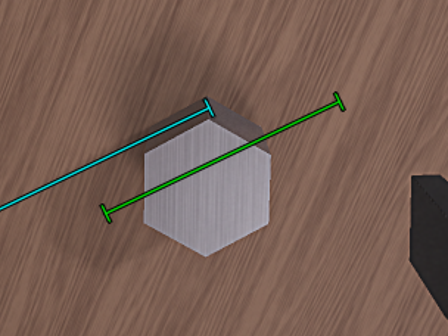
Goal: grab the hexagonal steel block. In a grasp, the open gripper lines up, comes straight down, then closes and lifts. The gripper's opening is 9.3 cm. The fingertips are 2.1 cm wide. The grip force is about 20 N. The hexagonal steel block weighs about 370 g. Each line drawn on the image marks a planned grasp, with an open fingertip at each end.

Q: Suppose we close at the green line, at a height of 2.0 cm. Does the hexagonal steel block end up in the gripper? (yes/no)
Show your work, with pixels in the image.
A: Open fingertips: (105, 213) and (339, 101)
Way in: clear.
The fingers overlap it by 0.8 cm from their tips.
Width at the pads: 4.9 cm
Once gripped, the pads press on it head-on.
Weight: about 370 g
Center of mass: (206, 172), 0.4 cm horizontally from the middle of where it's gripped
The pads can hold that.
Answer: yes
